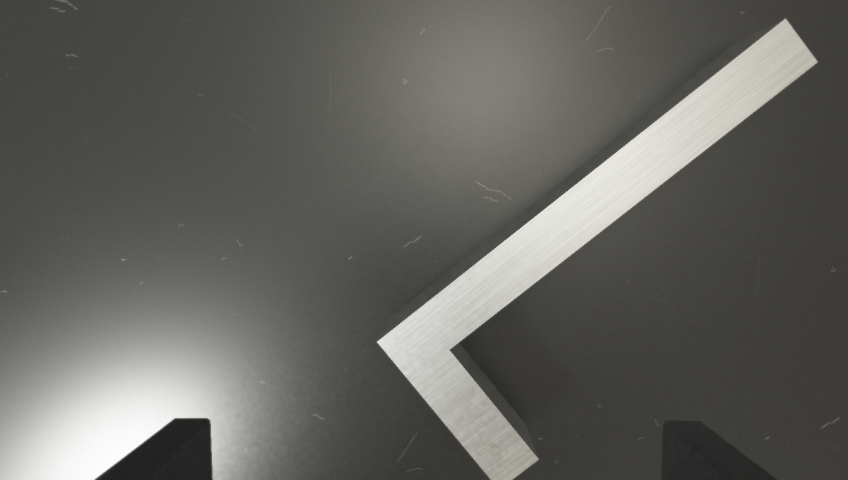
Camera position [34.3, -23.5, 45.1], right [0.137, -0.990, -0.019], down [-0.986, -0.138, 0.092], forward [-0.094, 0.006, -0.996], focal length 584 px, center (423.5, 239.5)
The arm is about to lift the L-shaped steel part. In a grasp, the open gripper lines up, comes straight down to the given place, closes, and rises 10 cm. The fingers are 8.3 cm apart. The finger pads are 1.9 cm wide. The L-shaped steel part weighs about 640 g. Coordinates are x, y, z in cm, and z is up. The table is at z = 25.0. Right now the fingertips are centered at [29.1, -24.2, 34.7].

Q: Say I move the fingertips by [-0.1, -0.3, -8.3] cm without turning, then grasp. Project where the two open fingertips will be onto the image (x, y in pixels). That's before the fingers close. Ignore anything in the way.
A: [317, 351] and [572, 351]

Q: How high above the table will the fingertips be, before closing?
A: 1.5 cm

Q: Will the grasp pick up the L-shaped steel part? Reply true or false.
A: true

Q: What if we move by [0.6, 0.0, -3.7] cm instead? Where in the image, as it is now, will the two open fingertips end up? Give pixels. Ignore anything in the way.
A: [271, 372] and [607, 374]
